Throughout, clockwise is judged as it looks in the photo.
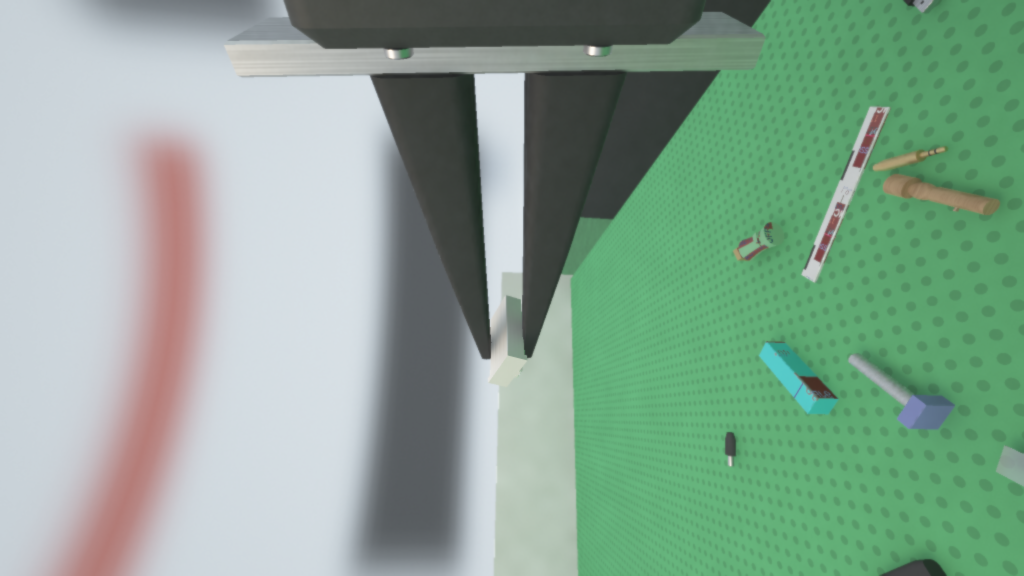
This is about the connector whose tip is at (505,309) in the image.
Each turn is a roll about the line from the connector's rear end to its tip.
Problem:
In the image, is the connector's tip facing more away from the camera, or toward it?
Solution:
Away
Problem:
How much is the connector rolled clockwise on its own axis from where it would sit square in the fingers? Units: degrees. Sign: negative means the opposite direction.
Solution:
25
